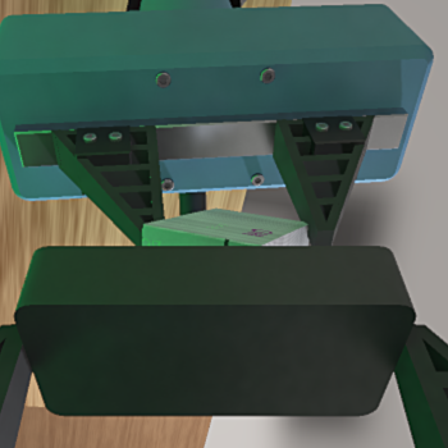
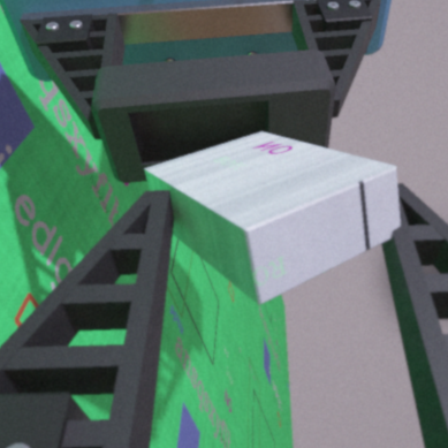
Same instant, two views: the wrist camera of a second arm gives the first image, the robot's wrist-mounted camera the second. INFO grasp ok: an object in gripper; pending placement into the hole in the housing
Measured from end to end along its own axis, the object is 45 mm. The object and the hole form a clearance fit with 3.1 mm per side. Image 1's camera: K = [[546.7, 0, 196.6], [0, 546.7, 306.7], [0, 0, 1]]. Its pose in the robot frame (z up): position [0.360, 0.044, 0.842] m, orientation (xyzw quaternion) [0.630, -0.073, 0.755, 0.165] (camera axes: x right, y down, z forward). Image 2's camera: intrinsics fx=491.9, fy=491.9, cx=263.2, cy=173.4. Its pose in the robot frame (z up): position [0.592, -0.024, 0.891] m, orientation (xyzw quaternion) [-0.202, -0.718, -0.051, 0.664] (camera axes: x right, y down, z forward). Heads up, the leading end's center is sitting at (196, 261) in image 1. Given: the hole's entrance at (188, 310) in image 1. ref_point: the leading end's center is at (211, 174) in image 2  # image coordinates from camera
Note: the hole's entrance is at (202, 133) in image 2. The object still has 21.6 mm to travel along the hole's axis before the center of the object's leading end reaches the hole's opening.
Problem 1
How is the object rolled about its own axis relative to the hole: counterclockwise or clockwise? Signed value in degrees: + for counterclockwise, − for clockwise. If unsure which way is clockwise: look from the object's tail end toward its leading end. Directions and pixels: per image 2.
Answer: -1.3
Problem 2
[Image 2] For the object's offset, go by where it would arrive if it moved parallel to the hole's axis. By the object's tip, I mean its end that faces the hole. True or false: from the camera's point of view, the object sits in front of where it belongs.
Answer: True
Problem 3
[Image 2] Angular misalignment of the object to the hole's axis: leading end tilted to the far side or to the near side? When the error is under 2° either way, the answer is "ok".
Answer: Far side
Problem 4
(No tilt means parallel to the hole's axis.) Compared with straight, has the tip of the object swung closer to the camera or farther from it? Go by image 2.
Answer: farther
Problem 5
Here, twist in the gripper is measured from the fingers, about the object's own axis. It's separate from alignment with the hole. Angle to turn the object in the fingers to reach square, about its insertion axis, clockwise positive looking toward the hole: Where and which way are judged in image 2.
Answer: +8.9°
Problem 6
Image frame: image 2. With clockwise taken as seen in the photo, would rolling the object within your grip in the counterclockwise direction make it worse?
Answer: Yes
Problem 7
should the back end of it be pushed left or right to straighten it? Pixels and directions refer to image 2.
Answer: left
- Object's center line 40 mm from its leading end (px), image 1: (254, 238)
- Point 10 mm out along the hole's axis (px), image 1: (189, 276)
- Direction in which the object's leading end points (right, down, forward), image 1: [-0.43, 0.25, -0.87]
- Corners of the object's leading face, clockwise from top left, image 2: (143, 168), (261, 131), (269, 180), (157, 222)
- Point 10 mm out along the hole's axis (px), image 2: (204, 159)
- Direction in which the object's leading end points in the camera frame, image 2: [-0.52, -0.20, 0.83]
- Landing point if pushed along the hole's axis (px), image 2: (206, 116)
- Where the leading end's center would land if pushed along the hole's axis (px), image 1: (196, 330)
